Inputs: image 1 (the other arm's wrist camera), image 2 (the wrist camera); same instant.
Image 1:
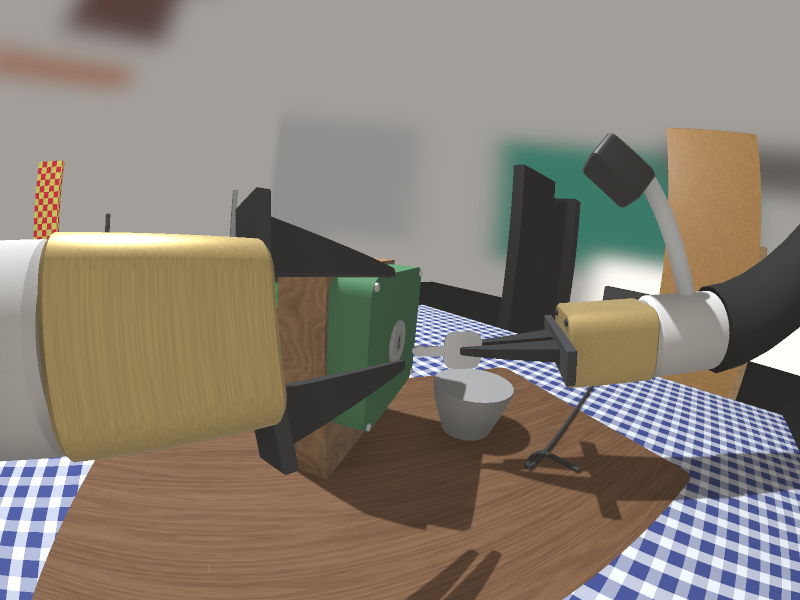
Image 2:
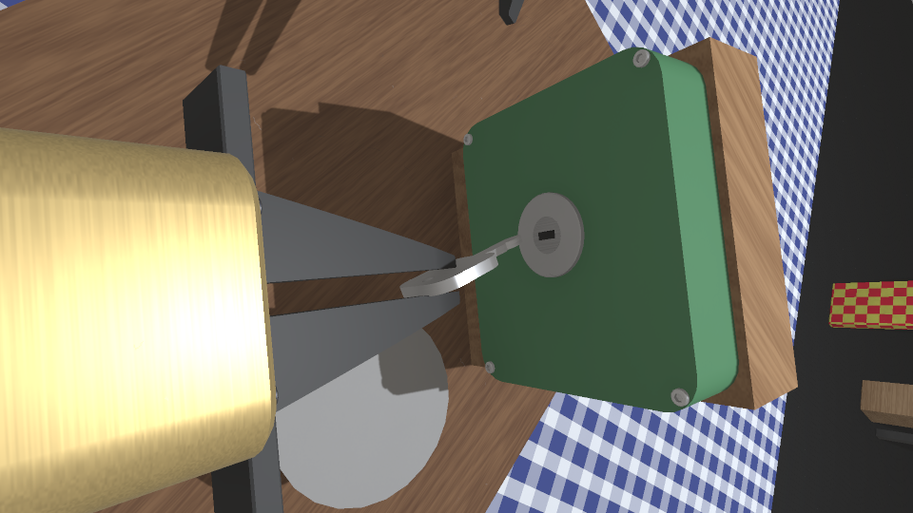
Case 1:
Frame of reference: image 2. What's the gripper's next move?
Swing the held key's back end 17.3 degrees toward the top of the picture and 5.5 degrees to the far side, pivoting on its leading end. Shift the held key 1 mm toward the top of the picture and 4 mm to the near side. Then guide it straight in.
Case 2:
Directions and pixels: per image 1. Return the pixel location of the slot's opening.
(399, 342)
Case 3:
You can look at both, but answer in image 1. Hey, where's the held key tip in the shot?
(412, 350)
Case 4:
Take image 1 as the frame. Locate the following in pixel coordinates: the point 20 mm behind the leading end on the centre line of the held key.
(440, 350)
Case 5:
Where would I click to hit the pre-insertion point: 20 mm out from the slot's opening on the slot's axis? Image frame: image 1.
(427, 347)
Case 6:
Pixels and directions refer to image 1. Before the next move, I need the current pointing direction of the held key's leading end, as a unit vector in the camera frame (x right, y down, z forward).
[-1.00, -0.01, -0.02]
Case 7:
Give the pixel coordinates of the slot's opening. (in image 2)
(546, 235)
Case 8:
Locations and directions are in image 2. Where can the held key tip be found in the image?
(519, 238)
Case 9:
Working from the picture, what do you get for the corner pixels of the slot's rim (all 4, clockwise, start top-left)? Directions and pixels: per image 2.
(538, 232), (554, 229), (555, 238), (539, 240)
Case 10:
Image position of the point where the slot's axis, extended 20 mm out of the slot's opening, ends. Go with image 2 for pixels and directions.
(505, 236)
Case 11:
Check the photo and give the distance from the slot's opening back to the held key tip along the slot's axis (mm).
10
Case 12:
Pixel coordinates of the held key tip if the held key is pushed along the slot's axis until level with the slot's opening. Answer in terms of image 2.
(538, 237)
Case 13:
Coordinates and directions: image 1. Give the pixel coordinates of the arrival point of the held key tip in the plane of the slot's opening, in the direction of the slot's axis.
(398, 348)
